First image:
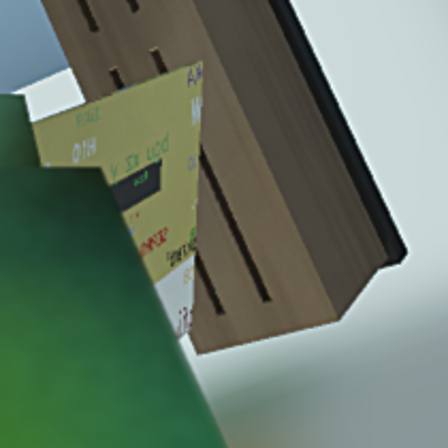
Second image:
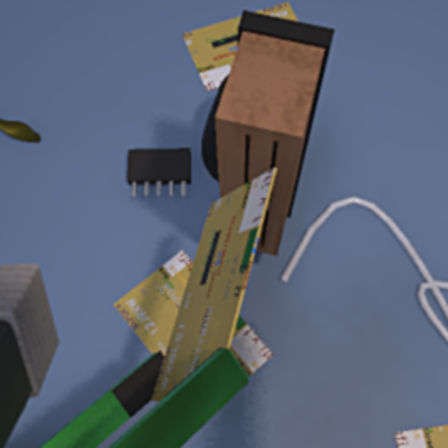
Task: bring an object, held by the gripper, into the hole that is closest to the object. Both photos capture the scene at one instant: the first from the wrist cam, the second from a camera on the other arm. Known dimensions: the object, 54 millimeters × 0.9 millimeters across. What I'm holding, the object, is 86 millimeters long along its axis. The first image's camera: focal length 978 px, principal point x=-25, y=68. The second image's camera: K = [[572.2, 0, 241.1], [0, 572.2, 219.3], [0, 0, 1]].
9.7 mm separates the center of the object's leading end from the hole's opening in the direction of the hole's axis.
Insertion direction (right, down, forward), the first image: [0.57, -0.15, 0.81]
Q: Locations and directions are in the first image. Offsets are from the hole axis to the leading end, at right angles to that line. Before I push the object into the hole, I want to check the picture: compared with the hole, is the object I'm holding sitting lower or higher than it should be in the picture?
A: lower
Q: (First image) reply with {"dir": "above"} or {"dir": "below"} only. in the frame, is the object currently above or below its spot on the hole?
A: {"dir": "below"}
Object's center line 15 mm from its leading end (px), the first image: x=162, y=219
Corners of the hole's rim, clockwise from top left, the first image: x=151, y=54, x=158, y=50, x=270, y=298, x=261, y=300
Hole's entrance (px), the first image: x=209, y=174
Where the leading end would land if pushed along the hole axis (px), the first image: x=214, y=185
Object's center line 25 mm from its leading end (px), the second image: x=224, y=244
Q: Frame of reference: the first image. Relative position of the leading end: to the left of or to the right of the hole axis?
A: Right
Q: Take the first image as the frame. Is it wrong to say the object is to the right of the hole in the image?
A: No
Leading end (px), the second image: x=240, y=187
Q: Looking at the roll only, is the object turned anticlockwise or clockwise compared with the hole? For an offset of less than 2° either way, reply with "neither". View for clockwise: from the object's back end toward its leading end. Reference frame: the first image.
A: Clockwise
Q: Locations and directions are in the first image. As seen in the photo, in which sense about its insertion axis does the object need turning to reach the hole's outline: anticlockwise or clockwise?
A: anticlockwise
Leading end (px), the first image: x=195, y=198
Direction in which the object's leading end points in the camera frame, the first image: [0.57, -0.15, 0.81]
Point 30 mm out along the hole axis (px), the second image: x=227, y=235
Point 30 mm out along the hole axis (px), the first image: x=144, y=214
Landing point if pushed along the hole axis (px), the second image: x=246, y=166
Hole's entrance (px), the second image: x=246, y=169
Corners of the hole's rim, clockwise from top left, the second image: x=245, y=135, x=250, y=136, x=247, y=197, x=243, y=196
